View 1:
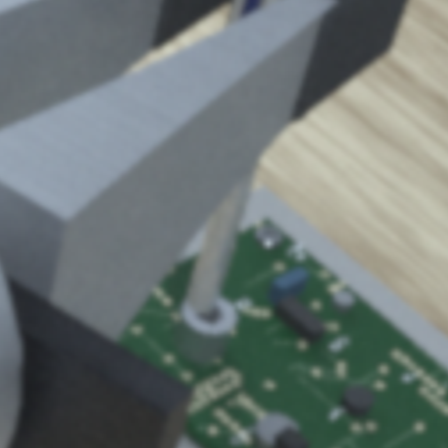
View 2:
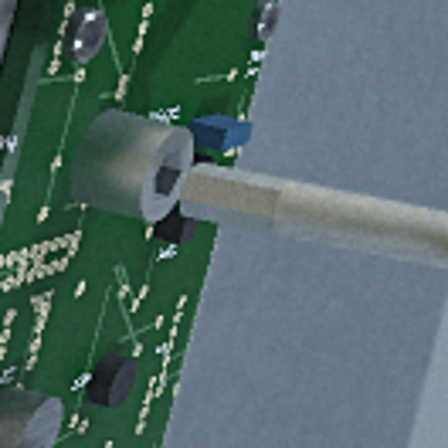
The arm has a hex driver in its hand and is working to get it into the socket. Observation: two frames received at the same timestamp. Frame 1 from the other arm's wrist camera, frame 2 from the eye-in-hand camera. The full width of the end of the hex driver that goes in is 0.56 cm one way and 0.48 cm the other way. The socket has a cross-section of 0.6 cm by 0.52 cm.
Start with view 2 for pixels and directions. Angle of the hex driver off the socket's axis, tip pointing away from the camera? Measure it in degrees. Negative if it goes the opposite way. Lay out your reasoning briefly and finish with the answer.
If it were straight, the hex driver would be seen about 68° from end-on
It's seen about 70° from end-on
Its back end leans 70 - 68 = 2° away from the camera, so its tip points towards the camera
Final answer: -2
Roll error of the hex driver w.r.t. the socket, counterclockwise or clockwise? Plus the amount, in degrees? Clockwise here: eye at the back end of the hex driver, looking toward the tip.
Unclear from this view: probably between 1° counterclockwise and 29° counterclockwise. I'd look again from closer, or from another side.
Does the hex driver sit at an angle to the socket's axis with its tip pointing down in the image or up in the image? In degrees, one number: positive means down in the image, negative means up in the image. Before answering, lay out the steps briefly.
Tip at (188, 188)
20 mm back along its center line: (380, 226)
If it were straight, that would be at (375, 237)
The difference has a component of 12.0 px up in the image
At about 10.14 px/mm, that's 12.0 / 10.14 = 1.2 mm
Its back end leans asin(1.2 / 20) = 3° that way, so its tip points down in the image
Final answer: 3
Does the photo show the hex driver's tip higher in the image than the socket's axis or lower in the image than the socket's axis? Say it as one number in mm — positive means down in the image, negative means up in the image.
0.8
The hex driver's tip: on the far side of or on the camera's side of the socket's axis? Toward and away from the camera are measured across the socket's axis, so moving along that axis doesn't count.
Camera's side
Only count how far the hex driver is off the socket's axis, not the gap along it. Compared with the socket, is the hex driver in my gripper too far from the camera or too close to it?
It's too close to the camera.
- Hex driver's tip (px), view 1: (200, 305)
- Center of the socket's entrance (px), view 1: (209, 313)
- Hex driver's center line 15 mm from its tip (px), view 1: (219, 239)
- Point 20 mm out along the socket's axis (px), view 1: (236, 231)
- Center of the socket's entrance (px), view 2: (168, 174)
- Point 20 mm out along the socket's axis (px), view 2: (351, 223)
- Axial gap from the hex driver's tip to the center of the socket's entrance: 3.9 mm
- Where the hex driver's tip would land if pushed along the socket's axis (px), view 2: (152, 178)
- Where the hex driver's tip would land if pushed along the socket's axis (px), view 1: (195, 320)
